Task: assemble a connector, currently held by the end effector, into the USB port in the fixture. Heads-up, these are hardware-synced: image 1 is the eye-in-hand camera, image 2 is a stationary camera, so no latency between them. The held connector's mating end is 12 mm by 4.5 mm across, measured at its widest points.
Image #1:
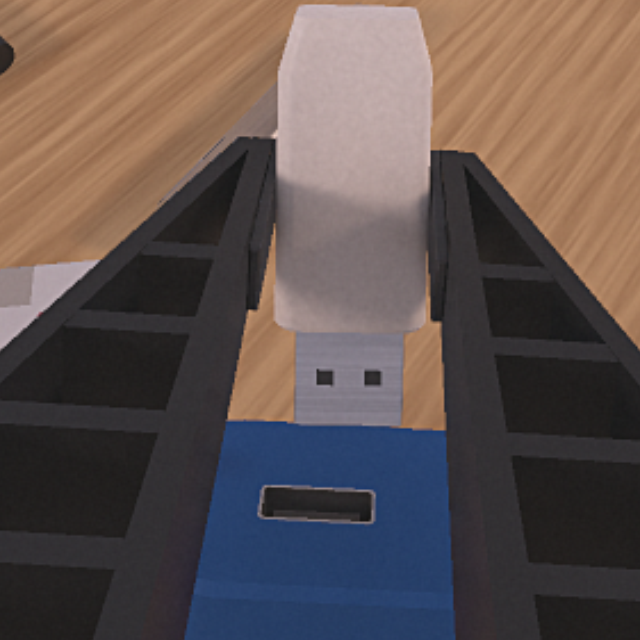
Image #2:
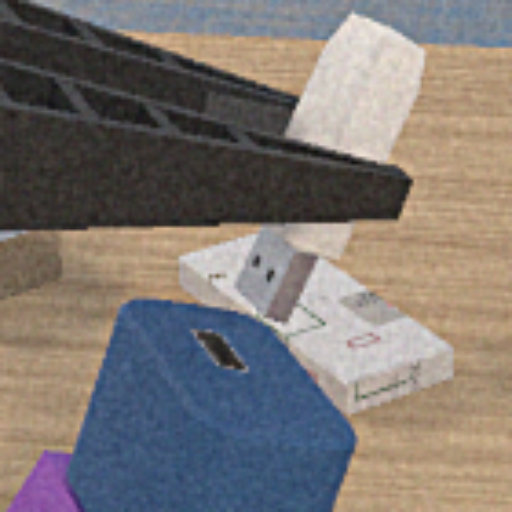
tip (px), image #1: (348, 416)
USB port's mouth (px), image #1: (317, 504)
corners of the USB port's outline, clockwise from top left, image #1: (264, 486), (372, 492), (371, 522), (260, 516)
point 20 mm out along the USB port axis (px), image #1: (326, 346)
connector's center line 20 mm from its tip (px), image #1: (352, 244)
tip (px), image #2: (260, 305)
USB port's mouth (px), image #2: (219, 350)
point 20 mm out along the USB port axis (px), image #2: (259, 233)
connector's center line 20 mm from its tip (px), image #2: (315, 188)
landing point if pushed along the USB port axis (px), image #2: (240, 360)
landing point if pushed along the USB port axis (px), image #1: (343, 489)

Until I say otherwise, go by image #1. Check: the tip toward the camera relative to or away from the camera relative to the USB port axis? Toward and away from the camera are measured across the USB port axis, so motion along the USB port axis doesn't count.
away

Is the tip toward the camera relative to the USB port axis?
no

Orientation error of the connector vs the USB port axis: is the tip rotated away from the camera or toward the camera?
toward

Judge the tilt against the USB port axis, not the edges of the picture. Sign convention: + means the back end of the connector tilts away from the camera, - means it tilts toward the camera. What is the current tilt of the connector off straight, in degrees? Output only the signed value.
+8

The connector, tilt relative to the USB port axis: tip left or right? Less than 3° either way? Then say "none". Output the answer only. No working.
none

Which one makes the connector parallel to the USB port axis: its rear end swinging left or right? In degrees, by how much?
right, 2°

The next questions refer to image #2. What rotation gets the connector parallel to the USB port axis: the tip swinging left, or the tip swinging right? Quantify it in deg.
right, 6°
